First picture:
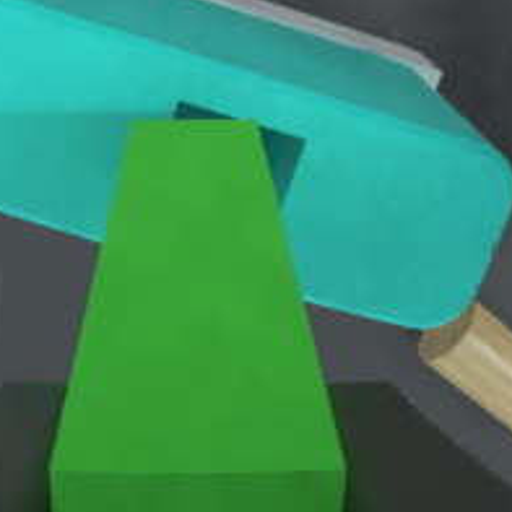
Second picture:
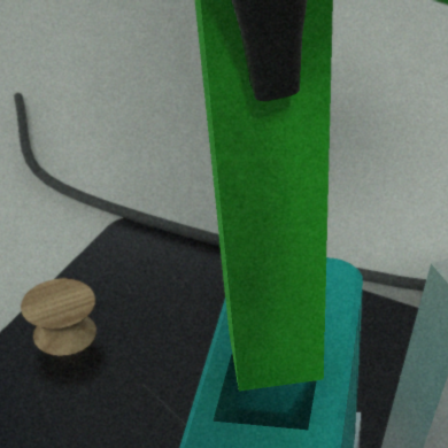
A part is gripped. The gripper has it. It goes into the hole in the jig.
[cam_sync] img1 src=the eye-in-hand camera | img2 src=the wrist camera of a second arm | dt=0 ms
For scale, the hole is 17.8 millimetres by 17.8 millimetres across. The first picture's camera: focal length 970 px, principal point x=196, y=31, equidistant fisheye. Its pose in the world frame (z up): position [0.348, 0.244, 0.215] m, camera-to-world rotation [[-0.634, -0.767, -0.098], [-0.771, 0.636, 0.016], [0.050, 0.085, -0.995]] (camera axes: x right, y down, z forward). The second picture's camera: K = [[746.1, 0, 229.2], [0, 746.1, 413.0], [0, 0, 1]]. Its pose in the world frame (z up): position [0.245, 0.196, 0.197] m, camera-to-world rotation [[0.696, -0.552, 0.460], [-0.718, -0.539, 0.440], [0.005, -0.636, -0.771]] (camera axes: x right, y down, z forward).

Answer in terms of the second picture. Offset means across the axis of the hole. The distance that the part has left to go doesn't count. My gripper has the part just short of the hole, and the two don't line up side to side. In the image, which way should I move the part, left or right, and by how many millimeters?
Left, 2 mm

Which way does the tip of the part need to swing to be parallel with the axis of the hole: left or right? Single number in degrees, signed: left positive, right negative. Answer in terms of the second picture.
-1.1

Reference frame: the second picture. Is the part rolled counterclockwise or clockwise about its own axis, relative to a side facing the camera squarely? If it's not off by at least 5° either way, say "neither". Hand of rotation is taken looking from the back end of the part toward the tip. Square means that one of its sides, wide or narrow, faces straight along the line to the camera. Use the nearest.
counterclockwise

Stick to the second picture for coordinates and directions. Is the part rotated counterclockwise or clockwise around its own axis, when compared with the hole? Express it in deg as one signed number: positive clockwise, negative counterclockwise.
-18.1

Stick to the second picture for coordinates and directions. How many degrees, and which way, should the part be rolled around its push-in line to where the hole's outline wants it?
18.1° clockwise.

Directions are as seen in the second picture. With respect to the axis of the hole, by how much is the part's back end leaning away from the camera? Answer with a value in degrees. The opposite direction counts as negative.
0.9

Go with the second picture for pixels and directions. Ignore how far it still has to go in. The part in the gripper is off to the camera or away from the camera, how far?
Away from the camera, 4 mm.

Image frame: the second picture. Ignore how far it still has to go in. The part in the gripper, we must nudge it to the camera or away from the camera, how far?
To the camera, 4 mm.
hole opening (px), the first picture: x=221, y=181
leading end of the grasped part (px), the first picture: x=193, y=178
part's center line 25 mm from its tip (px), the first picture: x=194, y=252
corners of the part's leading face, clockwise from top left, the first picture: x=131, y=119, x=256, y=118, x=254, y=234, x=133, y=235
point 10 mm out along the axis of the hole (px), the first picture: x=225, y=208
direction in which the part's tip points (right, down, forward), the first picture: [-0.01, -0.16, 0.99]
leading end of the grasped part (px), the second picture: x=274, y=355
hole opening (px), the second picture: x=267, y=389
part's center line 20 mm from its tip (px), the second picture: x=271, y=271
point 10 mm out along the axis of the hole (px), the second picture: x=264, y=352
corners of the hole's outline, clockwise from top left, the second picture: x=231, y=353, x=320, y=360, x=308, y=430, x=212, y=421
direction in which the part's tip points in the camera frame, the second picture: [0.08, 0.66, 0.75]
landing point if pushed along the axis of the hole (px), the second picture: x=276, y=374
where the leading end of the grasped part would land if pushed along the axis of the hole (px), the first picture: x=193, y=166

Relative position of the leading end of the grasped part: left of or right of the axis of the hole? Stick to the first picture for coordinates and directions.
left

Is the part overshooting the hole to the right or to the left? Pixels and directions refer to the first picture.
left
